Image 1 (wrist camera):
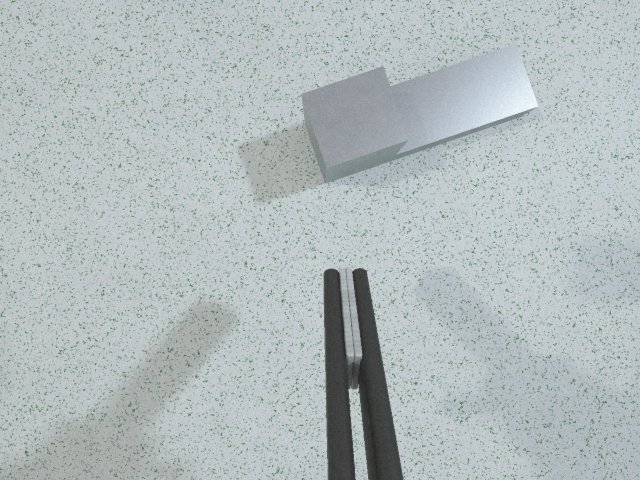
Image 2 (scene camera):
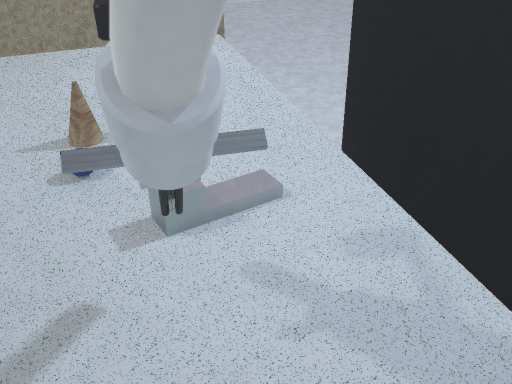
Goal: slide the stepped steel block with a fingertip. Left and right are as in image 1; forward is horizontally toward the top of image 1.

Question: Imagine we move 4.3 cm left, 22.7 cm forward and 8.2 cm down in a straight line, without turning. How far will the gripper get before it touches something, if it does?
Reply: About 7.2 cm
